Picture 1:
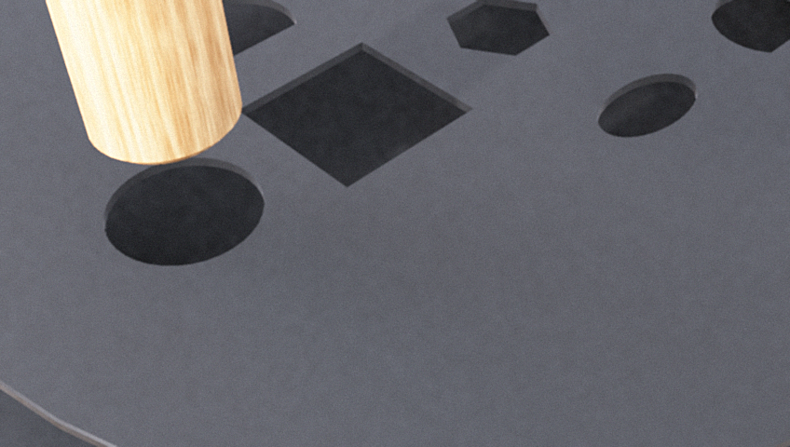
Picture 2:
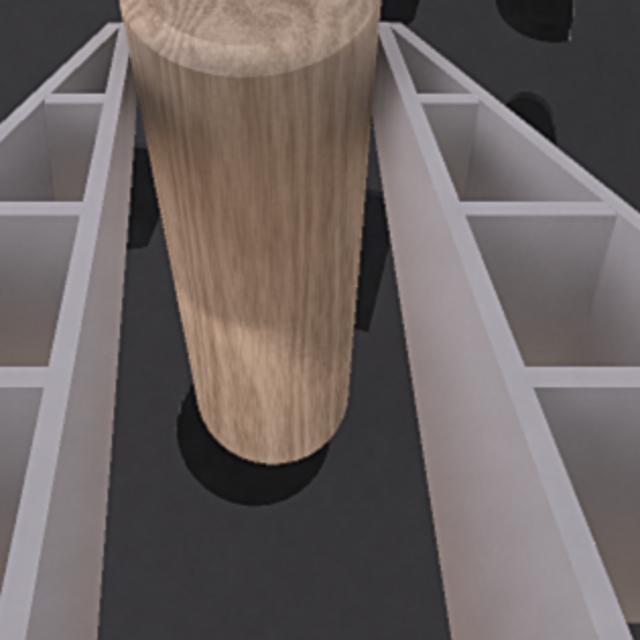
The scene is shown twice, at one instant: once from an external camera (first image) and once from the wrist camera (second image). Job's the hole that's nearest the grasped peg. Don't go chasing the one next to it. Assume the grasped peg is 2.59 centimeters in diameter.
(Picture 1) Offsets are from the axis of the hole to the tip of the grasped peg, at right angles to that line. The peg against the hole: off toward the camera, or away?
toward the camera
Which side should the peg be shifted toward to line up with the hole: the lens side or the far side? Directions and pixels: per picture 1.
the far side
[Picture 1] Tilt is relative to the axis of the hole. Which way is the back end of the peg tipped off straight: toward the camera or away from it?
The back end is tipped away from the camera.
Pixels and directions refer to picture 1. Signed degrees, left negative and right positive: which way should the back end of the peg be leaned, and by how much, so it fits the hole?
+2°
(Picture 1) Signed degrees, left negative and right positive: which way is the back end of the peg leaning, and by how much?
-2°
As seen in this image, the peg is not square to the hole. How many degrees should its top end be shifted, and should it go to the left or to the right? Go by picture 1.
2 degrees, to the right
